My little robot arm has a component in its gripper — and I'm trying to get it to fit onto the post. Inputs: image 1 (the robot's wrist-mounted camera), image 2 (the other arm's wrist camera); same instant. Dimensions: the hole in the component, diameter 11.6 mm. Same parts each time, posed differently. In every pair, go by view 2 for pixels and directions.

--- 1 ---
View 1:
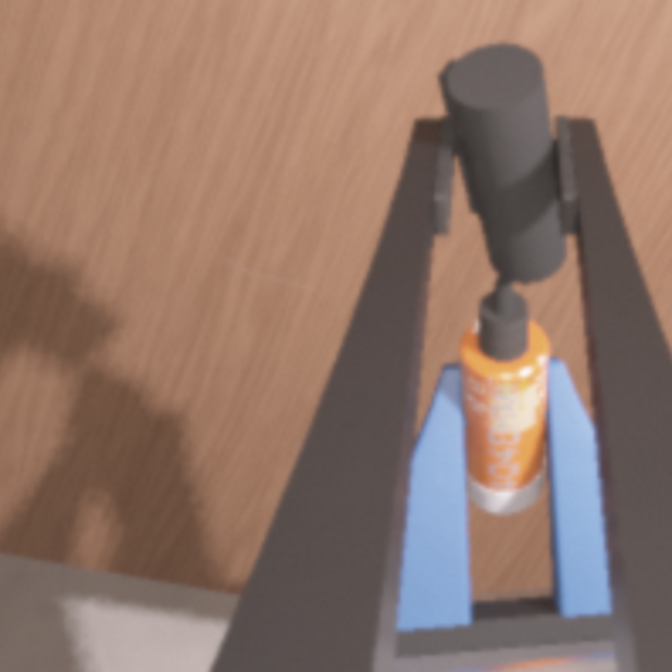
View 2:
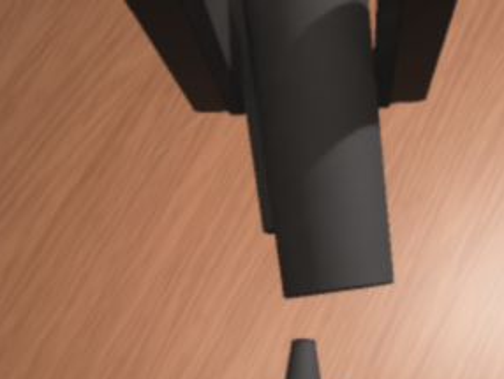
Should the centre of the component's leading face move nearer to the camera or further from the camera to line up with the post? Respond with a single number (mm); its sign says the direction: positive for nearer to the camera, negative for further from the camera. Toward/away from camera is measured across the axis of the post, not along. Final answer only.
0.0

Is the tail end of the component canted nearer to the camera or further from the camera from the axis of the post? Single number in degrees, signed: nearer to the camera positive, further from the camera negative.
13

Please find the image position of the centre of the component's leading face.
(338, 291)

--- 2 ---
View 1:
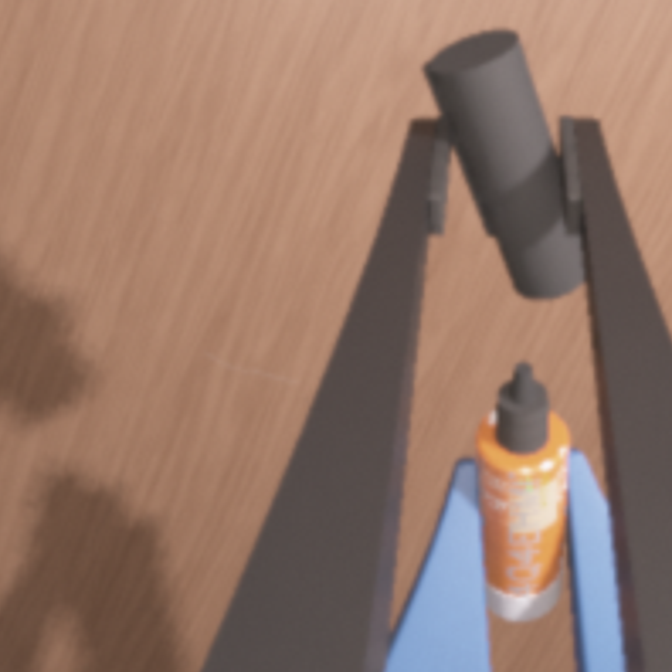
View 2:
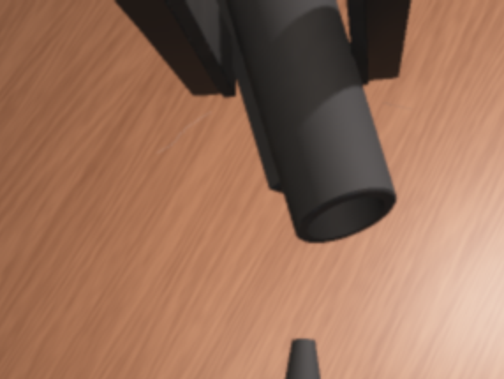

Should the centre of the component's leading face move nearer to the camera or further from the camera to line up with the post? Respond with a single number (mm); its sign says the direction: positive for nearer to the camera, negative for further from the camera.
3.9

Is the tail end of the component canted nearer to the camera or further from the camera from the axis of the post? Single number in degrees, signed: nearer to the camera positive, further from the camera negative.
-2

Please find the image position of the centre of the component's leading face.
(346, 219)
